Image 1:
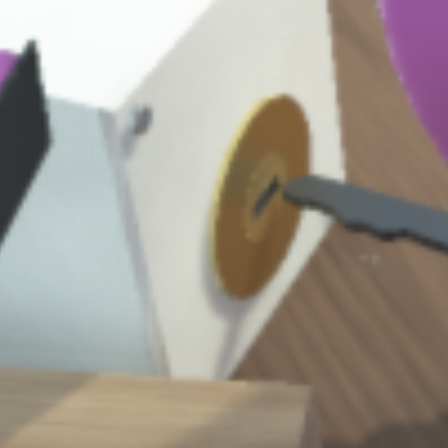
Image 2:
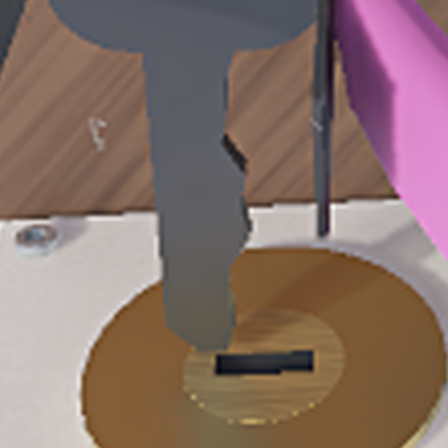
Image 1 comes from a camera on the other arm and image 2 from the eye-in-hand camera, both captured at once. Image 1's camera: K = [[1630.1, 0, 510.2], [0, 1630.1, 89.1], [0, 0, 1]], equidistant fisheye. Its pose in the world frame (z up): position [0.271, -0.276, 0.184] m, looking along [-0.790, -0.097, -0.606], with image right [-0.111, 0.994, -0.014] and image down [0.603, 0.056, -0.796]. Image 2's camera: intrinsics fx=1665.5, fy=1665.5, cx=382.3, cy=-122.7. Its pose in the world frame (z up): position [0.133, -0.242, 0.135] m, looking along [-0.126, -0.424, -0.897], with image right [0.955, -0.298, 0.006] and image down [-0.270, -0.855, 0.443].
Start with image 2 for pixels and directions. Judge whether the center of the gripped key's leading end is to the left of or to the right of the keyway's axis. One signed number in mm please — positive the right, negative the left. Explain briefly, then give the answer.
Tip at (214, 344), keyway at (264, 363)
Gap along the axis ≈ 1.1 mm
Pushed straight in, it lands at (216, 353)
Its miss has a component of 46.4 px to the left
Scale that way ≈ 11.67 px/mm
Offset = 46.4 / 11.67 = 4.0 mm
So: -4.0

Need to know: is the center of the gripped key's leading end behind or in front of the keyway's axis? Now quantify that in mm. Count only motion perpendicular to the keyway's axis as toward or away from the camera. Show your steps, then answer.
Image 2: tip at (214, 344), keyway at (264, 363)
Image 1: tip at (285, 189), keyway at (265, 197)
Let g be the gap along the axis, d the offset away from image 2's camera, and s the offset to the right in image 2
s ≈ -4.0 mm
In image 2 it looks 2.2 mm out along the axis: 0.74 g + 0.67 d + 0.01 s = 2.2
In image 1 it looks -1.9 mm across the axis (down is positive): 0.58 d + 0.81 s = -1.9
Solving: g = 0.9 mm, d = 2.3 mm
So: 2.3 mm behind

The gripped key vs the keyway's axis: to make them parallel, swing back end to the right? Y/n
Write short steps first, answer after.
Tip at (214, 344)
30 mm back along its center line: (193, 49)
If it were straight, that would be at (173, 50)
The difference has a component of 20.0 px to the right
At about 12.84 px/mm, that's 20.0 / 12.84 = 1.6 mm
Its back end leans asin(1.6 / 30) = 3° that way, so its tip points to the left
So: no
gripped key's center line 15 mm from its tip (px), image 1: (373, 215)
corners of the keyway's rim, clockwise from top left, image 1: (277, 173), (278, 187), (253, 222), (251, 208)
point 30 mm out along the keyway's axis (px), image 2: (227, 69)
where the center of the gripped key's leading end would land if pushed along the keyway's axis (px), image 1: (279, 188)

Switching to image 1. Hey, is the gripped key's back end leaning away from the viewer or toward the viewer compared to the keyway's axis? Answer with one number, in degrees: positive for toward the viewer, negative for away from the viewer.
2

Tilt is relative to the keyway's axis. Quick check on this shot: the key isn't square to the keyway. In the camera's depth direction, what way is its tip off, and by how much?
Away from the camera, 2°
